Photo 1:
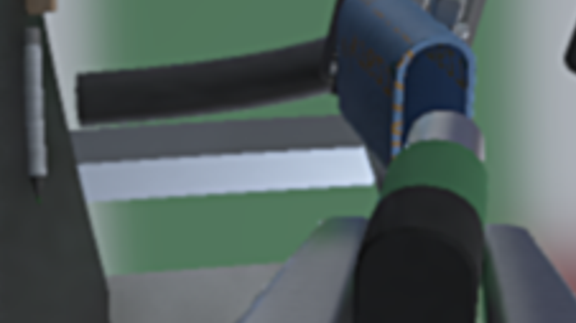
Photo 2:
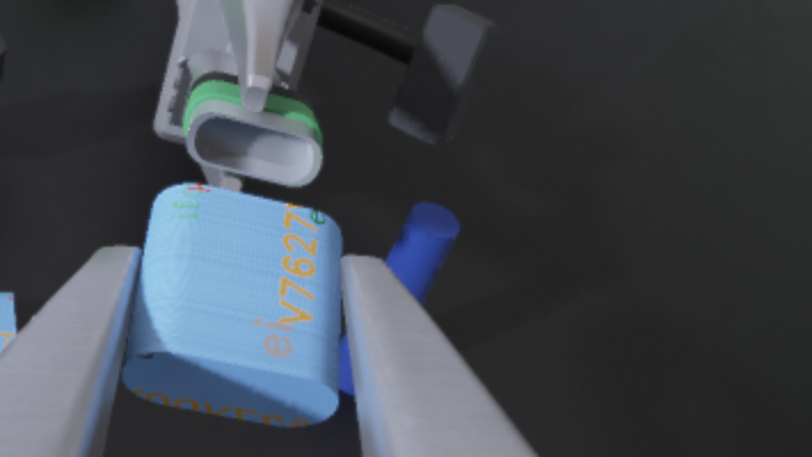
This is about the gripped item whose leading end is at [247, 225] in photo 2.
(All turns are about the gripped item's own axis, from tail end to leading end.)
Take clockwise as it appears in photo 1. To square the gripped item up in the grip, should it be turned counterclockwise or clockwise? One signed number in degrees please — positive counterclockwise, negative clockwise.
-13
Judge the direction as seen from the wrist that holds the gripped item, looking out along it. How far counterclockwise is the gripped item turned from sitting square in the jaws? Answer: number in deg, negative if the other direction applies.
-13
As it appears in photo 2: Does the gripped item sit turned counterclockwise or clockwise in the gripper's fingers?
clockwise
